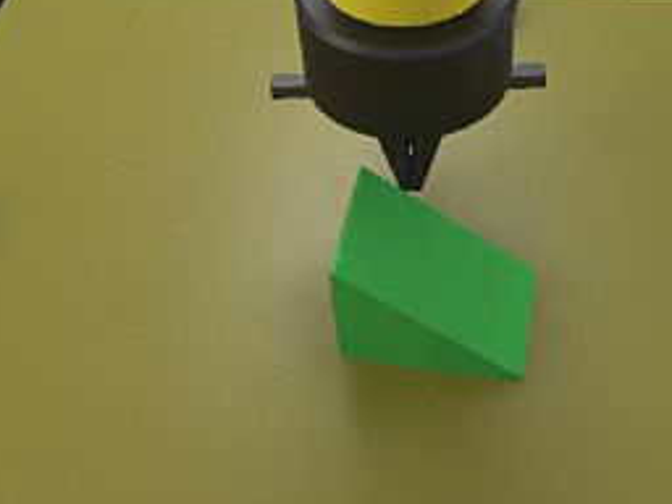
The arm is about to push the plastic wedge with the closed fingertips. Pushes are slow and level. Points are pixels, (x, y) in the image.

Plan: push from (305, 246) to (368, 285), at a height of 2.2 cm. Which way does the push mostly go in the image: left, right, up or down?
right

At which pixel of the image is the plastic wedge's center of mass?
(413, 284)

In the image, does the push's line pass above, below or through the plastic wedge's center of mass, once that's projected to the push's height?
Below it

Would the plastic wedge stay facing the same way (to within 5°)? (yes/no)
no
